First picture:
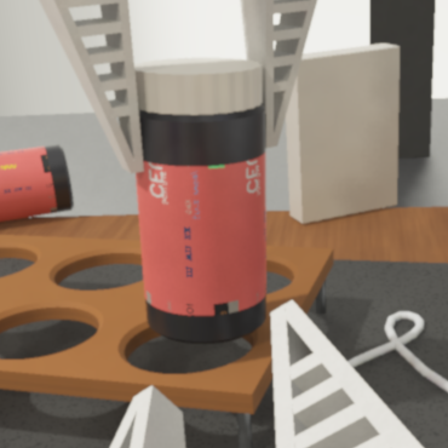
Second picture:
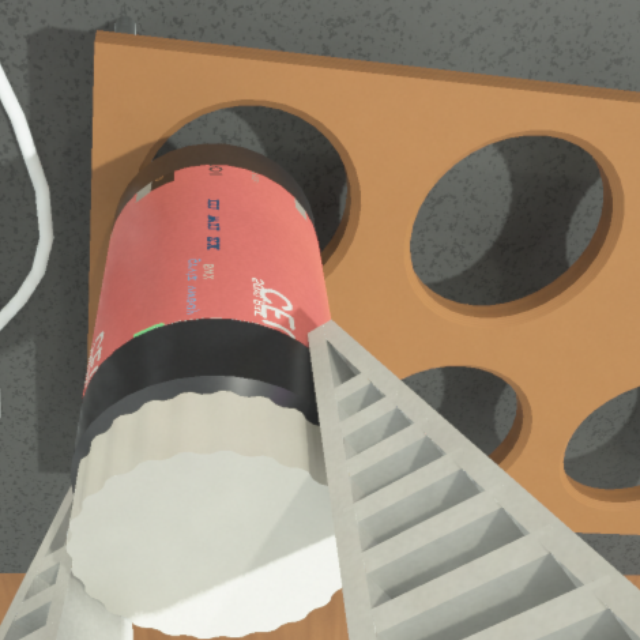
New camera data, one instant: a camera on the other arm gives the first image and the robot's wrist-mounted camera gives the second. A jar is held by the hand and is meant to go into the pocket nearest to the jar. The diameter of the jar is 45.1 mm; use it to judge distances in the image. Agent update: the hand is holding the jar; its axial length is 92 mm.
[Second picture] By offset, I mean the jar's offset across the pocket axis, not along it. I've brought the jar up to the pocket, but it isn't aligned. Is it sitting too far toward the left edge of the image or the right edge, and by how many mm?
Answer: The left edge, 8.0 mm
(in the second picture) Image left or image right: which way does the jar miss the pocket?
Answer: Image left
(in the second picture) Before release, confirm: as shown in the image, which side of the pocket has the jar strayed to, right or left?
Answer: Left
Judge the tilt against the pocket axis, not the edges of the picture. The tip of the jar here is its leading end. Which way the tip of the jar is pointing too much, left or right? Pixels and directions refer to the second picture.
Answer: It points too much to the right.
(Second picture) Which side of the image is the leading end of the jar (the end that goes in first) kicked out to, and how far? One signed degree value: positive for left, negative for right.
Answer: -2.9°
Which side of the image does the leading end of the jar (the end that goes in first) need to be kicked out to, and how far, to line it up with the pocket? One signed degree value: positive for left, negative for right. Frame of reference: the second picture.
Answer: 2.9°
